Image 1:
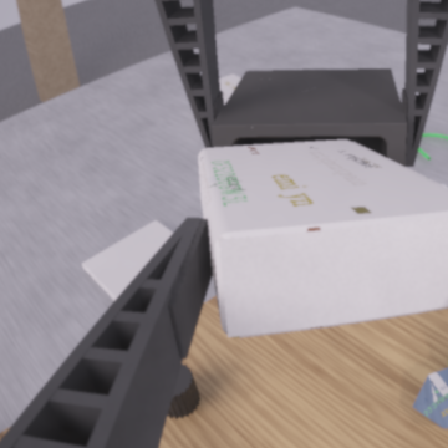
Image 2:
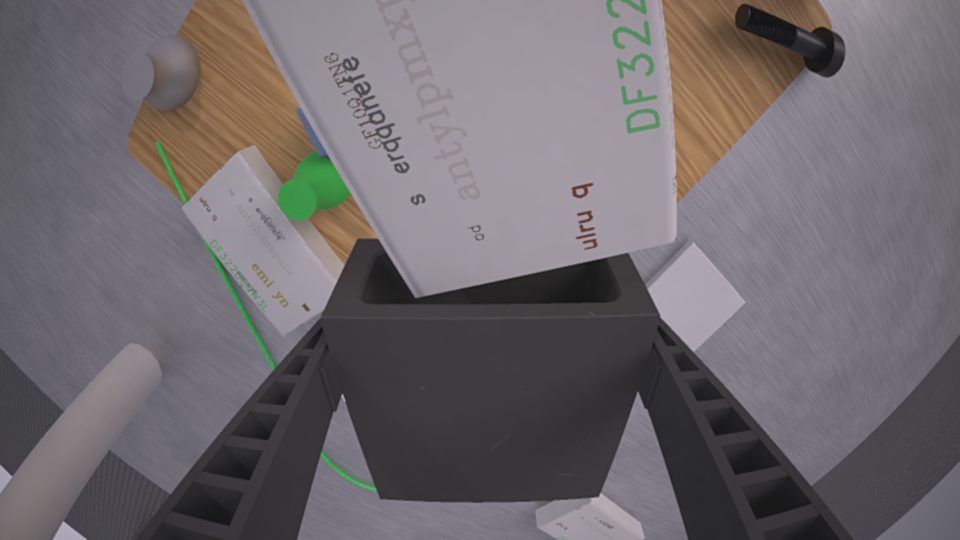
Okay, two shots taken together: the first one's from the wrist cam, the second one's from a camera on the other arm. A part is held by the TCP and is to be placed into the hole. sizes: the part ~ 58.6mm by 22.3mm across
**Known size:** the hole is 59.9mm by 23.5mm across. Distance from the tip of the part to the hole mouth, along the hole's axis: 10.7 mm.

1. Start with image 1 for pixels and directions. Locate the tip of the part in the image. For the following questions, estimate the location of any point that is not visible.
(277, 172)

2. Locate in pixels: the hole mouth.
(310, 165)

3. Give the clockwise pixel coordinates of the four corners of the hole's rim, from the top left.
(232, 138), (387, 137), (385, 191), (237, 192)

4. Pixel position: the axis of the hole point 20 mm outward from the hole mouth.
(306, 189)

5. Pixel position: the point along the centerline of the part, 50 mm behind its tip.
(306, 206)

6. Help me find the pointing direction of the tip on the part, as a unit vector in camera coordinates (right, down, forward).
[-0.27, -0.20, 0.94]

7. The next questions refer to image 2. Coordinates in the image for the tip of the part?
(539, 238)

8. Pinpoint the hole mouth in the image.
(489, 273)

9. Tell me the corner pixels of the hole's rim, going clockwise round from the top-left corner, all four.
(377, 250), (599, 248), (622, 300), (357, 302)

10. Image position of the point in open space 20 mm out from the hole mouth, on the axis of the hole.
(489, 196)

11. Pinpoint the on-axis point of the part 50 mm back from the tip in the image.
(471, 24)

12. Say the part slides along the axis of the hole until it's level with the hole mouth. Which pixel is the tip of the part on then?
(537, 277)

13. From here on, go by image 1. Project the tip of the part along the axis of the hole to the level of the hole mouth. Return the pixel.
(280, 161)

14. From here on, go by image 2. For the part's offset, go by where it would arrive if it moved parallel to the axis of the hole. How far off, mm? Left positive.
-11.5 mm

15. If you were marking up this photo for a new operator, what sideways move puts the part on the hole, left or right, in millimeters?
Left, 11.5 mm

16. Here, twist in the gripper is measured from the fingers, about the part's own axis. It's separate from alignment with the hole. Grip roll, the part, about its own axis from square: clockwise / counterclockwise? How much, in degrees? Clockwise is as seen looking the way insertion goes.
counterclockwise, 1°

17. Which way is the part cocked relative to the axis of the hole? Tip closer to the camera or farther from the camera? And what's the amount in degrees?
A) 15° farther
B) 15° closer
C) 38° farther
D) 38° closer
A

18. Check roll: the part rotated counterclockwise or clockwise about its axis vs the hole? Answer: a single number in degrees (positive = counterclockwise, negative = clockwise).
-2

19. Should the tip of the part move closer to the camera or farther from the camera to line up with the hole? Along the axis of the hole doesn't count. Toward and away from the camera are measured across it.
farther

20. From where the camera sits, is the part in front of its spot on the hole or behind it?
in front

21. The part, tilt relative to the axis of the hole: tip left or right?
right

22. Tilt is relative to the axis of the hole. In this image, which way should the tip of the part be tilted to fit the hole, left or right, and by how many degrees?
Left, 16 degrees

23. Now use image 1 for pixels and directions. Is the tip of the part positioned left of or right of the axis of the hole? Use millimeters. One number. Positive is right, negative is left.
-11.6
